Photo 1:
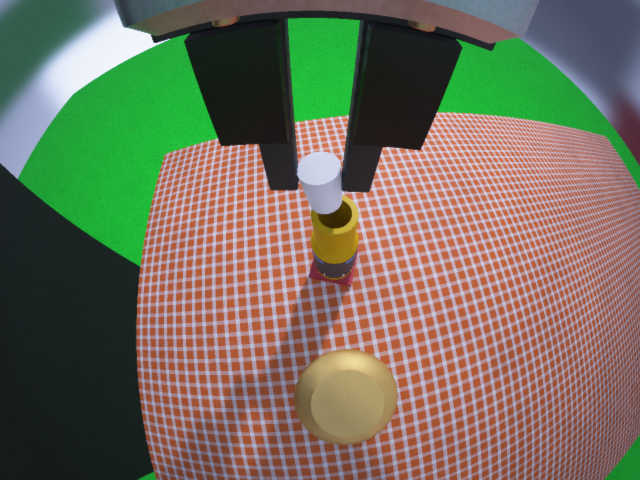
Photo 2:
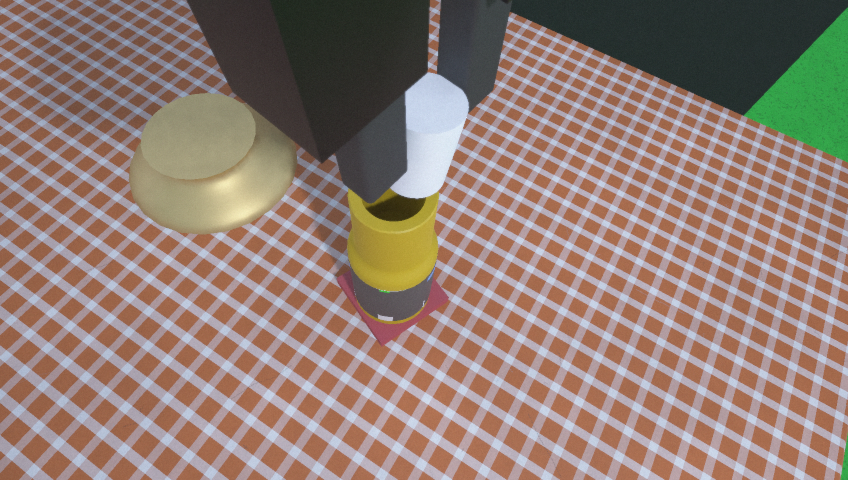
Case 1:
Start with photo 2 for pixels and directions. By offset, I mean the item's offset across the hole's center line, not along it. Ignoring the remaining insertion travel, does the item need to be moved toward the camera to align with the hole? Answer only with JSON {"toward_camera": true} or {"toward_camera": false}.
{"toward_camera": true}
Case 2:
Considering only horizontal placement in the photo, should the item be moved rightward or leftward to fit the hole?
It should be moved leftward.
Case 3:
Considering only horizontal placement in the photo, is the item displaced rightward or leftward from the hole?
It's displaced rightward.
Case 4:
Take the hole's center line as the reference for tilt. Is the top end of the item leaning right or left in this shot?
Right.
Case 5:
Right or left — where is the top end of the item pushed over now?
It is pushed over to the right.
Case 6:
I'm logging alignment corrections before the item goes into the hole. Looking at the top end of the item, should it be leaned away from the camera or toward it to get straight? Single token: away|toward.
toward
